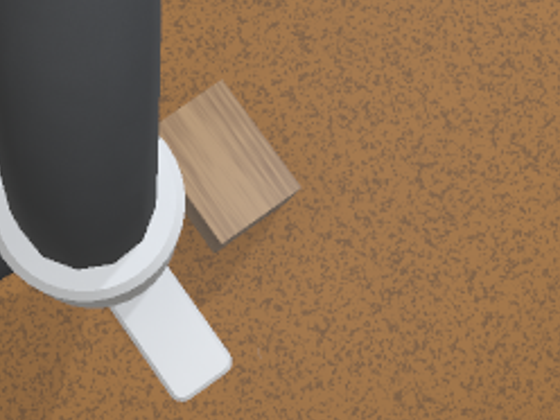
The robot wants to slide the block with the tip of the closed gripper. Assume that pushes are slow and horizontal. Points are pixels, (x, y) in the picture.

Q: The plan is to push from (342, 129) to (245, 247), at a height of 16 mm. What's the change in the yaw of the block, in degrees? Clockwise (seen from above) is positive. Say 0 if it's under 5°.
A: 44
